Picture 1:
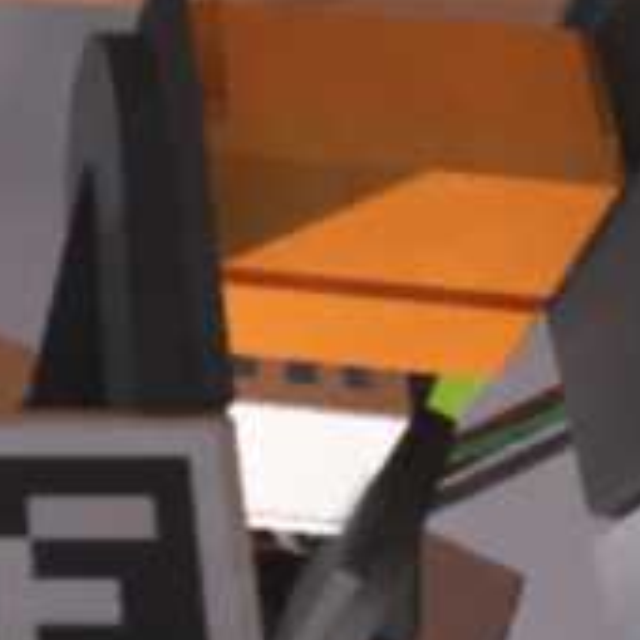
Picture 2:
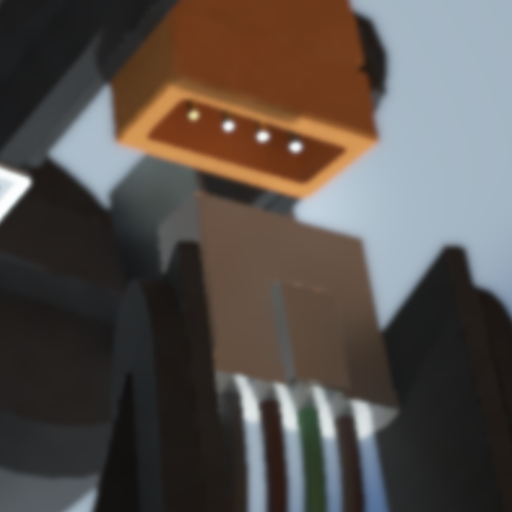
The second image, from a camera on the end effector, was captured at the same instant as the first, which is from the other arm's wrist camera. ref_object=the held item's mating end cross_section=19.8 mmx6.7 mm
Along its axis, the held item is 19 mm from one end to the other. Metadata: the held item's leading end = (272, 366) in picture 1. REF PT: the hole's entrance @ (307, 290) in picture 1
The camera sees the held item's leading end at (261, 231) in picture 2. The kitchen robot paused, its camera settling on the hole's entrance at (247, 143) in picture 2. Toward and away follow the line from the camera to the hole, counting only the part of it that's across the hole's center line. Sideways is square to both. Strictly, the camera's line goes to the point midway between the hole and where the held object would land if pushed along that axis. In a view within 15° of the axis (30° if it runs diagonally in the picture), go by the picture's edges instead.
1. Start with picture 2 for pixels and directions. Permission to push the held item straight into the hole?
Yes. It's lined up and straight, so push it straight in.
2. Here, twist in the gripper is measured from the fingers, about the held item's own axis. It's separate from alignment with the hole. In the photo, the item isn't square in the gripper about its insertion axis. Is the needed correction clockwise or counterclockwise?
Counterclockwise
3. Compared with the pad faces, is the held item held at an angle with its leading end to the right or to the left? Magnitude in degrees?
0°
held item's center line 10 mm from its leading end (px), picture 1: (243, 431)
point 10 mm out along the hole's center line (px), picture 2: (259, 226)
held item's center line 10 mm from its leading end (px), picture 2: (275, 321)
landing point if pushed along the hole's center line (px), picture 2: (248, 142)
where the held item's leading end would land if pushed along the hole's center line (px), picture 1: (307, 288)
